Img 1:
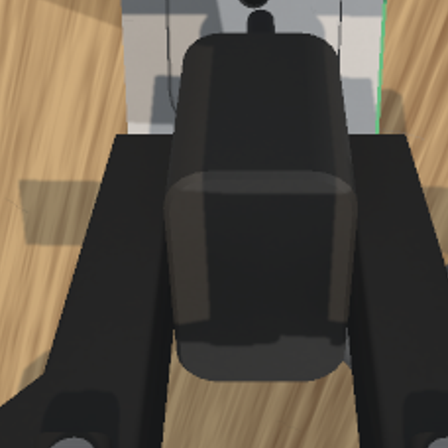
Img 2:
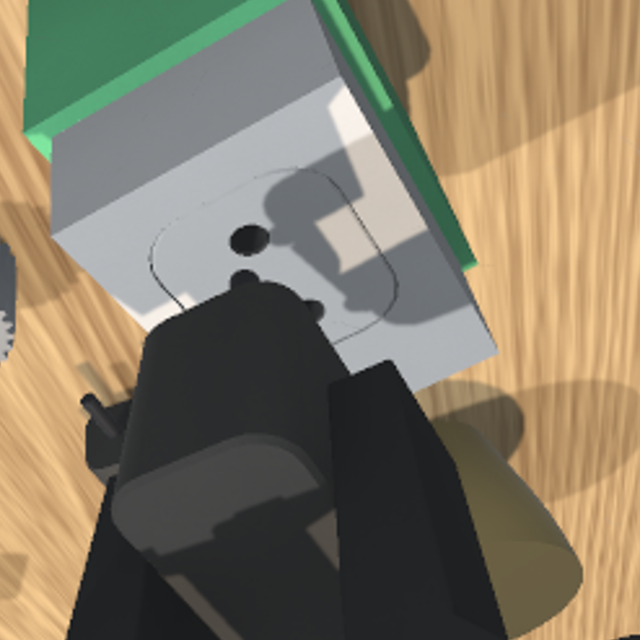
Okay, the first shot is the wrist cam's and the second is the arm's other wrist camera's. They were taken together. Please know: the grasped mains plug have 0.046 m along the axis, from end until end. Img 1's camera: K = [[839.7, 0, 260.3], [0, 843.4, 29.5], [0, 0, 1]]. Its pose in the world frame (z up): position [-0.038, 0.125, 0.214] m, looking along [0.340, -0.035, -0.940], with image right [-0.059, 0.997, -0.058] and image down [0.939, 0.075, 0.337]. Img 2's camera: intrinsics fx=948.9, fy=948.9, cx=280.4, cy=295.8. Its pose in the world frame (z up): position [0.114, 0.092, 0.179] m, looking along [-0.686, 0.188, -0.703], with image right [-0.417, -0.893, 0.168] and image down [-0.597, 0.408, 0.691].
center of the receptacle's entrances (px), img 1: [253, 42]
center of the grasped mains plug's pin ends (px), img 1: [260, 67]
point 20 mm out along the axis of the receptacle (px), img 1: [244, 88]
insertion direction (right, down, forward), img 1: [0.06, -0.34, 0.94]
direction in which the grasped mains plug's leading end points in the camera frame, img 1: [0.00, -0.56, 0.83]
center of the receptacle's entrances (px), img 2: [279, 278]
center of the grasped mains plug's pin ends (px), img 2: [277, 327]
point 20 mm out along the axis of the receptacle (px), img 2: [303, 375]
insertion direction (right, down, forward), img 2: [-0.17, -0.69, 0.70]
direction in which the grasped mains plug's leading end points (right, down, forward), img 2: [0.00, -0.56, 0.83]
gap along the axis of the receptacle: 10 mm
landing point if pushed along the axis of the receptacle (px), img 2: [267, 282]
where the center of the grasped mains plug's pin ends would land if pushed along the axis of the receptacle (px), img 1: [264, 45]
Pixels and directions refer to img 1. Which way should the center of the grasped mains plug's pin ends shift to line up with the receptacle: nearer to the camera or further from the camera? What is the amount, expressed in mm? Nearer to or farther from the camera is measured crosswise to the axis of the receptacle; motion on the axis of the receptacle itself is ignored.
0 mm
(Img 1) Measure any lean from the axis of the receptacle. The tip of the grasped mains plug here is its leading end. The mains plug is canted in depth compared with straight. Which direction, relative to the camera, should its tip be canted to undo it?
Away from the camera
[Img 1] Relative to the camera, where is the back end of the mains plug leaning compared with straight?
Away from the camera
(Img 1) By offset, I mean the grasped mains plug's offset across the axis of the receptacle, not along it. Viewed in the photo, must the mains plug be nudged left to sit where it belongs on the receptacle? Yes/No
Yes
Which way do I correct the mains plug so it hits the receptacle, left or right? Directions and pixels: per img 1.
left
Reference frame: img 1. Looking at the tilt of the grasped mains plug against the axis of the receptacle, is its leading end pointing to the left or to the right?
left
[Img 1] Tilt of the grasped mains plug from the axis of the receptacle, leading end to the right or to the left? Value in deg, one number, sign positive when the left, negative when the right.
5
